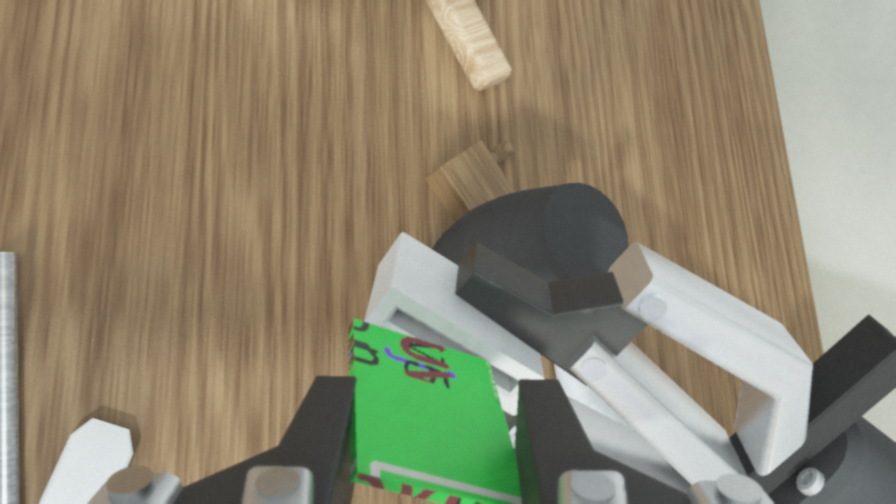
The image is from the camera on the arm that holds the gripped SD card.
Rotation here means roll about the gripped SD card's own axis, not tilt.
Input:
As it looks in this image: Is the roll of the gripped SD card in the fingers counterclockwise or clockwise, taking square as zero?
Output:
Clockwise

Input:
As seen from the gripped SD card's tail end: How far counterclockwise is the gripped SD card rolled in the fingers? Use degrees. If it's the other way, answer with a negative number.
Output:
-25

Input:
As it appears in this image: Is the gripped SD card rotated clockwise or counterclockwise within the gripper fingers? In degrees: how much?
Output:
Clockwise, 25°

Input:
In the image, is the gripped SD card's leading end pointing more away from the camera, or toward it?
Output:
Away

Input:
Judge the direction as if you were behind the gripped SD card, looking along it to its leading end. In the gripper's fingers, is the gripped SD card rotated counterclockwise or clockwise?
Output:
Clockwise
